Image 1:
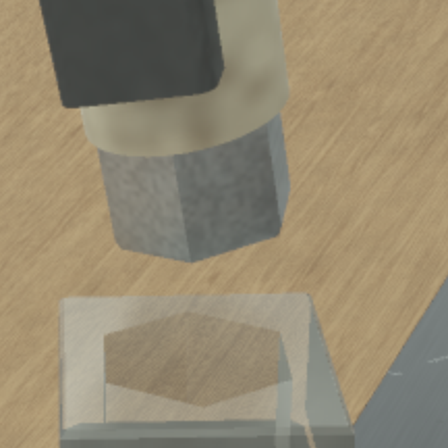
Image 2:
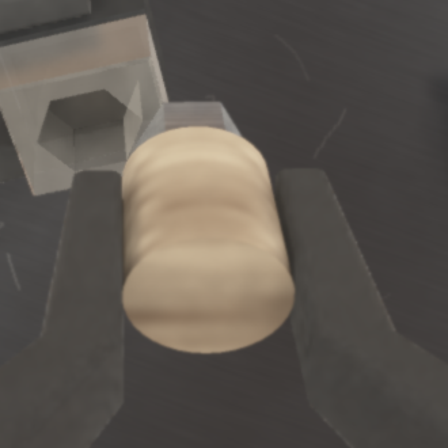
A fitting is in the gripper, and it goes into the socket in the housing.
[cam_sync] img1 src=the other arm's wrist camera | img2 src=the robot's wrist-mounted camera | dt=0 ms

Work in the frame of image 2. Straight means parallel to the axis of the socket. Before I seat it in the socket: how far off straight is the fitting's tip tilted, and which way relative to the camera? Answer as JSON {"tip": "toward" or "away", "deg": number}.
{"tip": "away", "deg": 10}
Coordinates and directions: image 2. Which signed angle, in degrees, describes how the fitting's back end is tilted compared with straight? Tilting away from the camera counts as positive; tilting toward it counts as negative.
-10°
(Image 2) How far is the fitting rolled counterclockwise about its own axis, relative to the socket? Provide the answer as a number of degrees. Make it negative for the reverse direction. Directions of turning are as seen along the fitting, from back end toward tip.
-13
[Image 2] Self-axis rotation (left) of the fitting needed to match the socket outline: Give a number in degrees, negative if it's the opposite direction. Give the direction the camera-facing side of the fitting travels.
13
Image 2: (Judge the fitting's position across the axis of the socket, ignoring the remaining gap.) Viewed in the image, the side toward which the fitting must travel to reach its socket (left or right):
Left
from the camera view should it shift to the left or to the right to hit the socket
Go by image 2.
to the left
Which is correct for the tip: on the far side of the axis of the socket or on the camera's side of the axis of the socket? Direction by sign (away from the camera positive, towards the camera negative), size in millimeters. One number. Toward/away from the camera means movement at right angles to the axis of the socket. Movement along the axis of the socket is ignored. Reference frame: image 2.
-0.2
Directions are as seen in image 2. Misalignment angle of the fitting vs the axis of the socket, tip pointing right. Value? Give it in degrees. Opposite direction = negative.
2
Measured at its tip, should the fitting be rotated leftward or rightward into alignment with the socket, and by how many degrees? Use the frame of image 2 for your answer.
Leftward, 2°
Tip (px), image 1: (205,223)
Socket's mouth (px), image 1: (195,356)
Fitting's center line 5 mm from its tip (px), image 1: (195,160)
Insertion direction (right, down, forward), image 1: [0.03, 0.89, 0.45]
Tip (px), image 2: (190,142)
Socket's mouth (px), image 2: (89,131)
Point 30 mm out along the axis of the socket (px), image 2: (96,304)
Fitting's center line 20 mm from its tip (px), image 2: (200,233)
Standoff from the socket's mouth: 4.5 mm
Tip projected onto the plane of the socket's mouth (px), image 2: (187,120)
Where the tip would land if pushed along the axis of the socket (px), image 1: (204,278)
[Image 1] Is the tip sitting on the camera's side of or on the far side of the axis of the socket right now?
Far side
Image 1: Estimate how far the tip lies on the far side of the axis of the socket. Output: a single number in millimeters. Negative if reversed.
12.8
